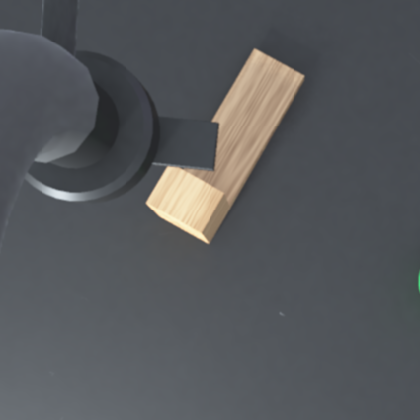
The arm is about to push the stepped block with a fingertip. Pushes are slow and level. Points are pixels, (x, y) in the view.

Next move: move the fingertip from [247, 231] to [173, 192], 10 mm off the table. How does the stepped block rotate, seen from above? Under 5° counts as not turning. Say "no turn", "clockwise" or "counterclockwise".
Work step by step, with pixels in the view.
In the view, it goes mostly left.
The center of mass is at [211, 173].
The push's line passes below the center of mass.
Pushing left, below the center of mass, turns it clockwise.
Answer: clockwise
